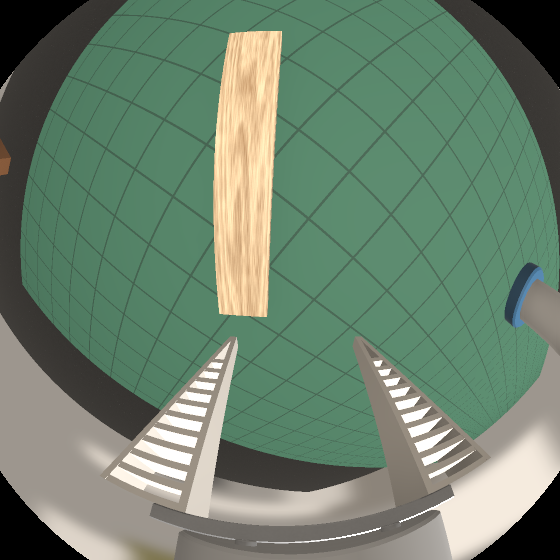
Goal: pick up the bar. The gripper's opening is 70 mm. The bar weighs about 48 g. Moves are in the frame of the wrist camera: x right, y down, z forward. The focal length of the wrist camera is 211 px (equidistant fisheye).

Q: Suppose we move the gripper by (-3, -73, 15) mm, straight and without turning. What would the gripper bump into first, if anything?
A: The bar

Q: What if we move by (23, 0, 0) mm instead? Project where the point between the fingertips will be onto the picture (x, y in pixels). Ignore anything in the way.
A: (335, 342)

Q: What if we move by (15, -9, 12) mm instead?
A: (318, 323)

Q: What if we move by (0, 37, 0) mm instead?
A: (294, 397)

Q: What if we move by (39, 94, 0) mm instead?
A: (343, 450)
